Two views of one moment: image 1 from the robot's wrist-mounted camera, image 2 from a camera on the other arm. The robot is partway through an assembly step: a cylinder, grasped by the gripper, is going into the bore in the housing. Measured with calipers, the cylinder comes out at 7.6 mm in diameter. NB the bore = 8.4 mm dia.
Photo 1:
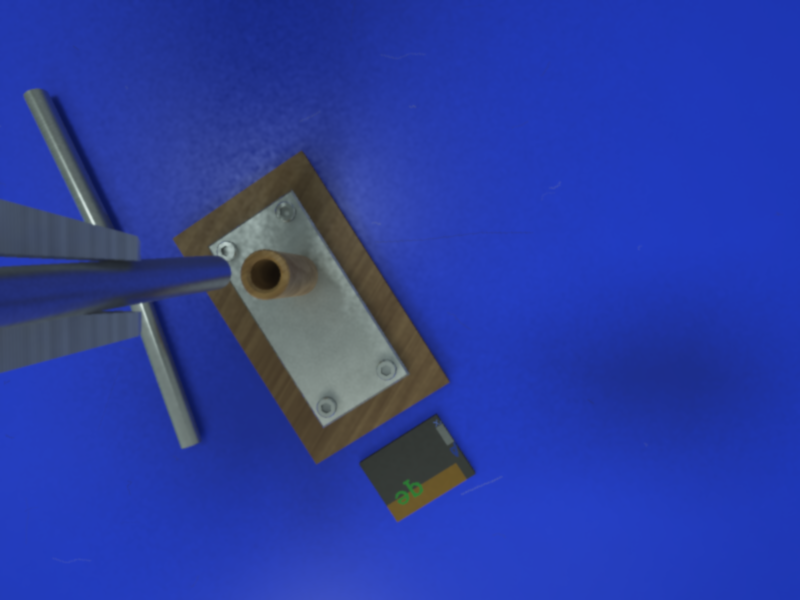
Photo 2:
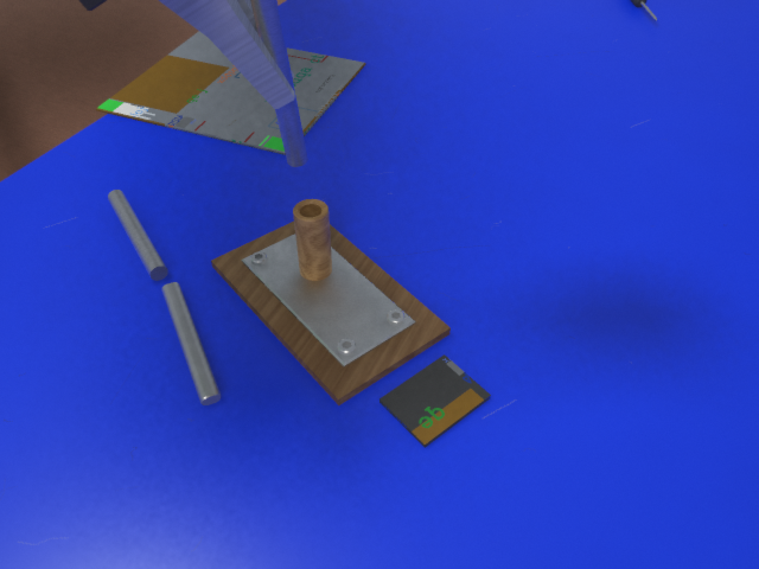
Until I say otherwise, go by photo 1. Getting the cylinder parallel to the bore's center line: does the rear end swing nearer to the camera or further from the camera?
Nearer
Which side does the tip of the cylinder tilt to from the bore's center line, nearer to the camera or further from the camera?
Nearer
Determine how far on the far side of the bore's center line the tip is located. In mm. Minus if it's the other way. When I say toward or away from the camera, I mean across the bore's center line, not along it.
3.2
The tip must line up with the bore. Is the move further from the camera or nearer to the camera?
Nearer
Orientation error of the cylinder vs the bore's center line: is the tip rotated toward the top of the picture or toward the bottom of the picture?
Up
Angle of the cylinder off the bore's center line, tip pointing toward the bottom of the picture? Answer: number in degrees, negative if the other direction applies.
-4.5
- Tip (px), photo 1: [215, 272]
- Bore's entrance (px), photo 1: [264, 274]
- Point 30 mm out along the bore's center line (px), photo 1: [213, 273]
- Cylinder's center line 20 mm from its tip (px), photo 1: [157, 279]
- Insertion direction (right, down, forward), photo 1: [0.07, -0.04, 1.00]
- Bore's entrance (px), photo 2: [310, 209]
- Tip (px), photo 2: [297, 160]
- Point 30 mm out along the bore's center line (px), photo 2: [304, 141]
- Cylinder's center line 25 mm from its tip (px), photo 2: [285, 100]
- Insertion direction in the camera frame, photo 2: [0.00, 0.71, 0.71]
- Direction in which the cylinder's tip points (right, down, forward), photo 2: [0.07, 0.64, 0.76]
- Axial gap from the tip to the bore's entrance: 22.3 mm
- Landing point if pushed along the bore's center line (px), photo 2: [302, 209]
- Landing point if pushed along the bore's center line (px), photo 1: [252, 273]
